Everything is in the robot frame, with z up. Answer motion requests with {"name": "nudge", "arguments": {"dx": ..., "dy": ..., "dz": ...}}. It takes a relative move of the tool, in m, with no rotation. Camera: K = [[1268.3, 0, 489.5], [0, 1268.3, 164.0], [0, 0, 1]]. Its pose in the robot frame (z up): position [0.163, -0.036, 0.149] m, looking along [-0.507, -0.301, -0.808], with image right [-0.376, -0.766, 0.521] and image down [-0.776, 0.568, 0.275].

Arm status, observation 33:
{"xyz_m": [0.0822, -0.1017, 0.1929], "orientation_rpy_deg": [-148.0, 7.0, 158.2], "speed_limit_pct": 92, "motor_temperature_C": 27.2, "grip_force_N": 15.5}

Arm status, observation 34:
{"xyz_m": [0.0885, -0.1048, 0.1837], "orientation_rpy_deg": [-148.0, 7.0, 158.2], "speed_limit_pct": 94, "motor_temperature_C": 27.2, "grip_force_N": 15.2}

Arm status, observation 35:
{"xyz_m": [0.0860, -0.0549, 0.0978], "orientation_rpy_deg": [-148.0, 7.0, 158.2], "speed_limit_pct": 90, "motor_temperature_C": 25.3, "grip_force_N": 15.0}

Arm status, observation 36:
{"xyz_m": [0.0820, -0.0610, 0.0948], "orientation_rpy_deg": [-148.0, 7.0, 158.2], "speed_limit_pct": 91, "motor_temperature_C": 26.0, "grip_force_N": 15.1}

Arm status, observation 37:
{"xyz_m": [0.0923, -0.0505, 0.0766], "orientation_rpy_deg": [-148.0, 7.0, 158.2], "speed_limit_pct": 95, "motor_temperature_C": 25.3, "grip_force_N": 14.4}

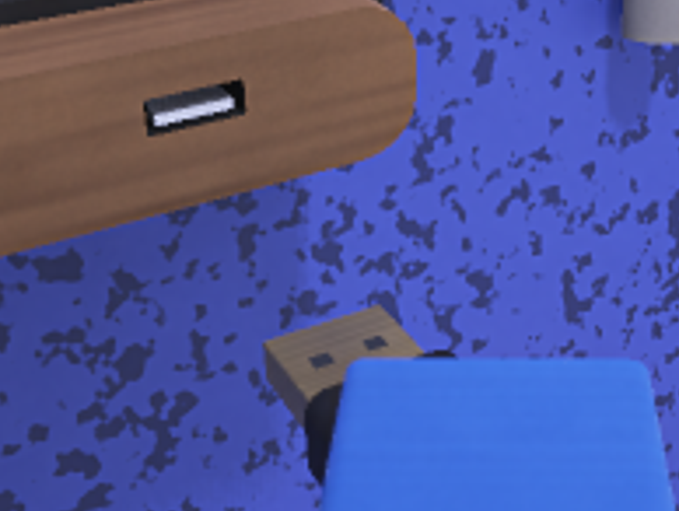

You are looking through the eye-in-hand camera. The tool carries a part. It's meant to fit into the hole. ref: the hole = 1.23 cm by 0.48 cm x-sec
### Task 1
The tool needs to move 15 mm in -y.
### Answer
{"name": "nudge", "arguments": {"dx": 0.0000, "dy": -0.0150, "dz": 0.0000}}
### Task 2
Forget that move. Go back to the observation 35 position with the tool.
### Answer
{"name": "nudge", "arguments": {"dx": -0.0063, "dy": -0.0044, "dz": 0.0212}}
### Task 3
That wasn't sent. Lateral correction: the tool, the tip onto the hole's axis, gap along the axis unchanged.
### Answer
{"name": "nudge", "arguments": {"dx": 0.0033, "dy": -0.0054, "dz": 0.0008}}
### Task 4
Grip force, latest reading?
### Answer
14.4 N
